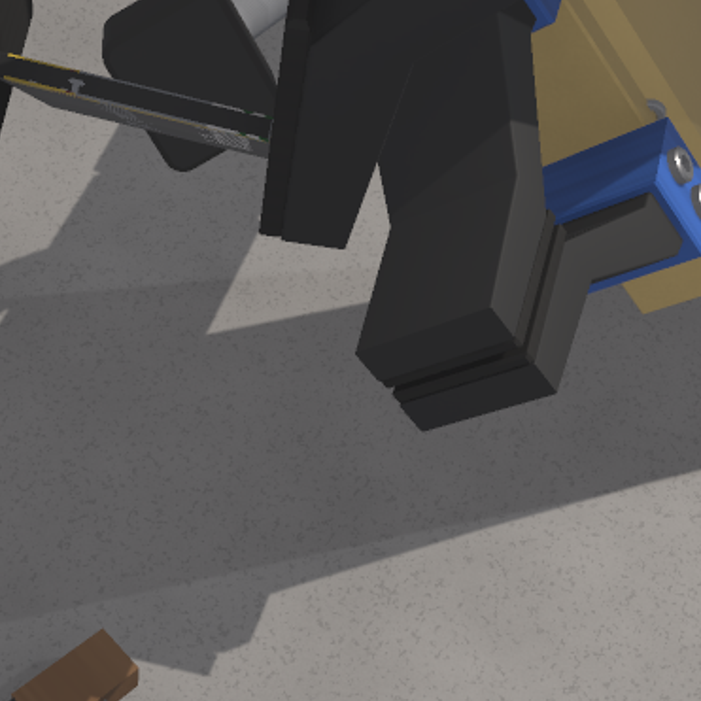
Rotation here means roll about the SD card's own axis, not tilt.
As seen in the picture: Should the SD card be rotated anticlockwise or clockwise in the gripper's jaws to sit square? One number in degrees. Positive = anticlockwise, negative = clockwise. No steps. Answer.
5

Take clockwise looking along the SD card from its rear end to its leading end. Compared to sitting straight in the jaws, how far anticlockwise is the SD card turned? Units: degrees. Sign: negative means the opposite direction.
-5

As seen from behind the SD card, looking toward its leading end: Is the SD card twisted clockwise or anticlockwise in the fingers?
clockwise
